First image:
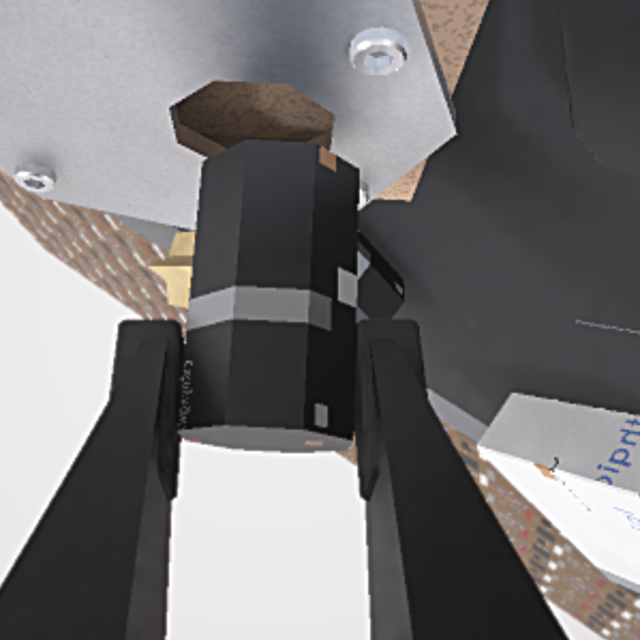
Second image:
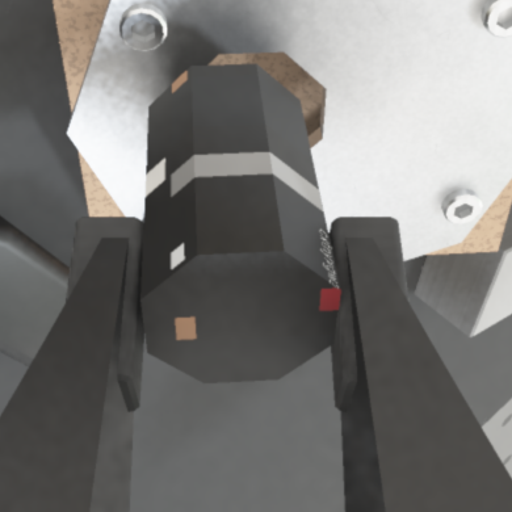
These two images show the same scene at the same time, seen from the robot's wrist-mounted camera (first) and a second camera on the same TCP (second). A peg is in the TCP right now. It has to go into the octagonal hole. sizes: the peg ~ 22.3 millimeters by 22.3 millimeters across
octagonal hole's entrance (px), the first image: (252,129)
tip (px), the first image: (280,180)
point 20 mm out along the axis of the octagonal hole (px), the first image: (243,257)
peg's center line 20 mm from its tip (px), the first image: (272,310)
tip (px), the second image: (225,128)
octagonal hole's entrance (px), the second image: (251,117)
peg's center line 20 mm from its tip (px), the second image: (232,217)
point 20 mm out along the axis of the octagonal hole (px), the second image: (261,199)
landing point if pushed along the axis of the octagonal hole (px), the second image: (223,104)
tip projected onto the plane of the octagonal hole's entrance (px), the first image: (282,140)
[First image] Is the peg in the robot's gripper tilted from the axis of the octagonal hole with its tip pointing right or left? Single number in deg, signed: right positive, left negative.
0
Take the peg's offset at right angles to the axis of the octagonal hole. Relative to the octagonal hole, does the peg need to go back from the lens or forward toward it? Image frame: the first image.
Forward toward the lens, 3 mm.
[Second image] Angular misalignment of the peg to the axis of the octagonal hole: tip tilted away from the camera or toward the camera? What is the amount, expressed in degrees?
0°
